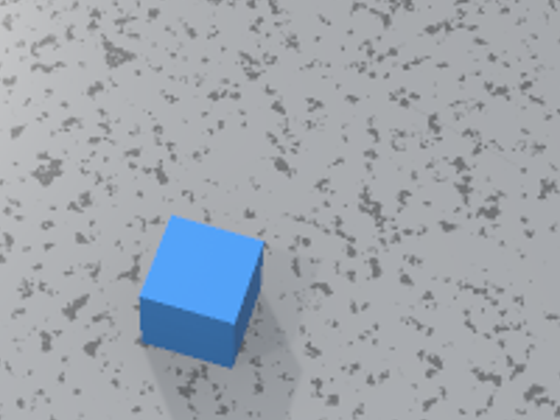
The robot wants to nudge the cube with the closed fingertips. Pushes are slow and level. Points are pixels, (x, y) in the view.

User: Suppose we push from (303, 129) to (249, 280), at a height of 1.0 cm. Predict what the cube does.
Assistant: It slides, and turns clockwise by about 25° (seen from above).
